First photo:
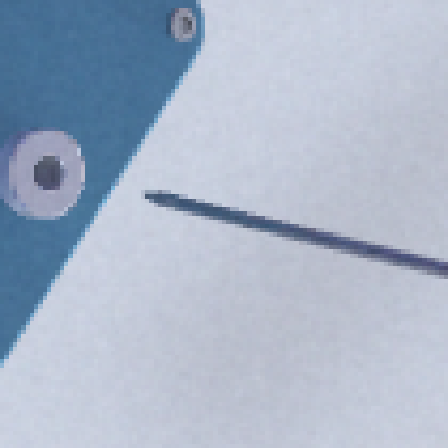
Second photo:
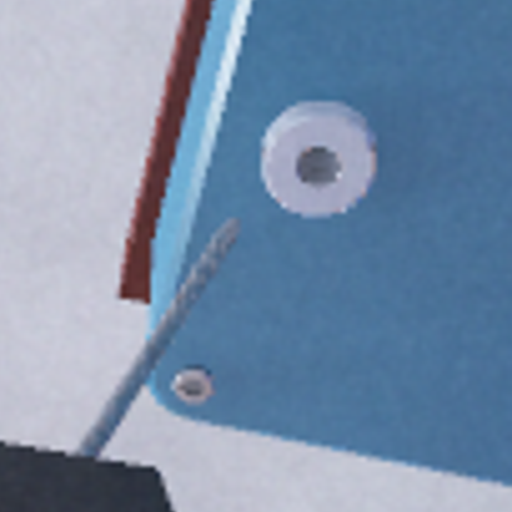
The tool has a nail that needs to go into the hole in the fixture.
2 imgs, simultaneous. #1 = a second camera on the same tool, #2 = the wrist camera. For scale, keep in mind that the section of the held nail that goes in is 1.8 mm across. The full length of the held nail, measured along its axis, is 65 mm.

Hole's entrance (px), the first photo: (49,173)
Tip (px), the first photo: (142,194)
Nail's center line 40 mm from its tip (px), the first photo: (430,266)
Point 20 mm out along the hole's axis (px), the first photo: (151,176)
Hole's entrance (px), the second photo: (319,167)
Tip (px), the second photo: (238,218)
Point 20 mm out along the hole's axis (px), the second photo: (326,271)
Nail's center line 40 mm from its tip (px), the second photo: (103,428)
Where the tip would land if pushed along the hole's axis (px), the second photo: (238,175)
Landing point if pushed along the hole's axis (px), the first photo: (100,192)

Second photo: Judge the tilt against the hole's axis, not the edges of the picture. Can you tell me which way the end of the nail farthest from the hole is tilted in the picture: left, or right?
Left

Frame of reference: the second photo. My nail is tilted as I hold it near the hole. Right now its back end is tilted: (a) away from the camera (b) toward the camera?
b

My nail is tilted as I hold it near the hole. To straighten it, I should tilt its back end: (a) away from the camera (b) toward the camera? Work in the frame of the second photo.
a

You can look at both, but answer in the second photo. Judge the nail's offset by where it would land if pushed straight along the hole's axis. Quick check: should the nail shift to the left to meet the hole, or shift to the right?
It should shift to the right.

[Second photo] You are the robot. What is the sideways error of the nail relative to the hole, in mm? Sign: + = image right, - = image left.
-8 mm

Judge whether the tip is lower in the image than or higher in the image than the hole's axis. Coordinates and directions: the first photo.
Lower

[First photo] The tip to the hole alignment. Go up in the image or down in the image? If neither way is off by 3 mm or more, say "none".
none

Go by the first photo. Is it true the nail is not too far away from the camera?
No
